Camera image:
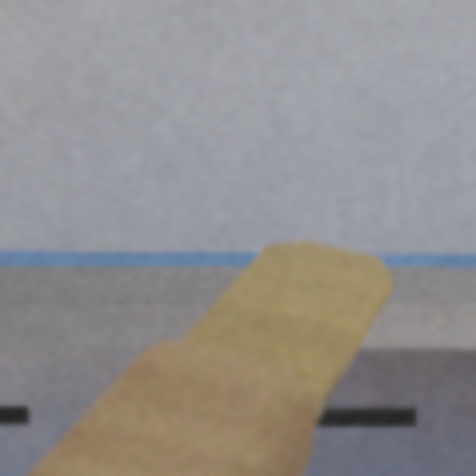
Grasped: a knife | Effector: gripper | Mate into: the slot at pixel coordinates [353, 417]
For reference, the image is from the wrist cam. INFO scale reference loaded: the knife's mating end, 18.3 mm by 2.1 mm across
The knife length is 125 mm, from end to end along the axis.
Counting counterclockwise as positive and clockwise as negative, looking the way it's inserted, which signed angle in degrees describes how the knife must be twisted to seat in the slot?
12°

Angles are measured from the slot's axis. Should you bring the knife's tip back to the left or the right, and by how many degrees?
The left, 4°

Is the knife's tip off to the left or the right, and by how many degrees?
The right, 4°

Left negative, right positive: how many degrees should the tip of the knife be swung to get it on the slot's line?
-4°

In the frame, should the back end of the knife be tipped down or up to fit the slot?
up

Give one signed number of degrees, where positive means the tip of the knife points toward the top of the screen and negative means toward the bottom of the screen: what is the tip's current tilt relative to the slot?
9

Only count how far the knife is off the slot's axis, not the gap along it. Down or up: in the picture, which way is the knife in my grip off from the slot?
up
